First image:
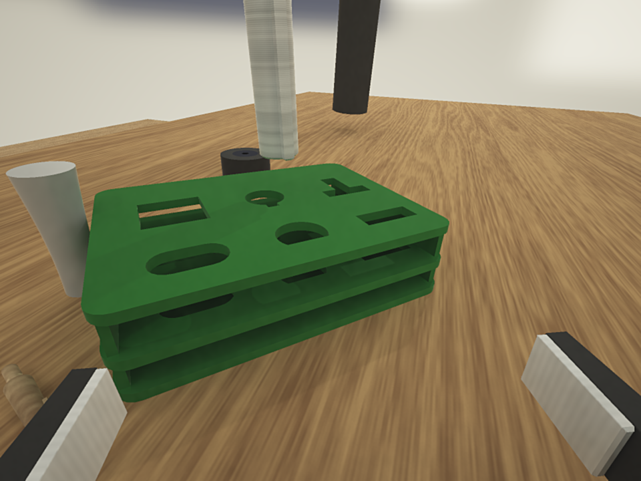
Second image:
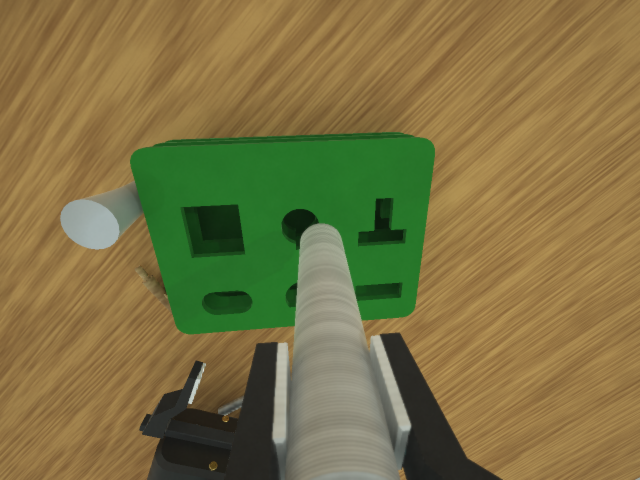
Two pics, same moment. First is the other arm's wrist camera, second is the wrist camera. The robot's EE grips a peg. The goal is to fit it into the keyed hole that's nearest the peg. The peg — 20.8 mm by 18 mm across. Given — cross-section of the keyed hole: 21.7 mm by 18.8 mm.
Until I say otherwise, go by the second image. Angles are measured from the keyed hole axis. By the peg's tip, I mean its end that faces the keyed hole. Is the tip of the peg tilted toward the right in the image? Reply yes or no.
yes
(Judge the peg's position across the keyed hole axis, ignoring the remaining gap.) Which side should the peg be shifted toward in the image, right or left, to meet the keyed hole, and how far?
Left, 8 mm
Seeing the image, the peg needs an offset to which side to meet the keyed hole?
The left
